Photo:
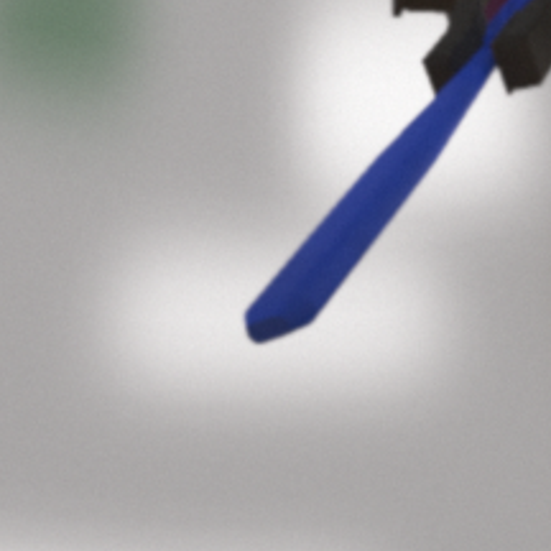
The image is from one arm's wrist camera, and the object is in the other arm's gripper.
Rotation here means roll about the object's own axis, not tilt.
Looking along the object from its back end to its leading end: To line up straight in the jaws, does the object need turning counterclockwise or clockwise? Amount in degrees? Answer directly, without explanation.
Counterclockwise, 11°
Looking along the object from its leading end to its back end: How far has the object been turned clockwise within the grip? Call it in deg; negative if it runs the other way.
-11
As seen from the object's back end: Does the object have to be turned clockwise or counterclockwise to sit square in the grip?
Counterclockwise
